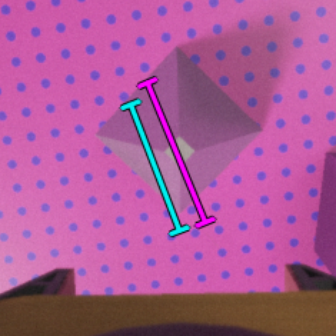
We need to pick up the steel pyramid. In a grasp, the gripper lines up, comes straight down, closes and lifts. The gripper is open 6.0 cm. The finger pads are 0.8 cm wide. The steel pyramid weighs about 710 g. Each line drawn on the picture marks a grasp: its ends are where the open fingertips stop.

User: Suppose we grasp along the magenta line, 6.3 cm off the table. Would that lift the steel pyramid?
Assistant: No.
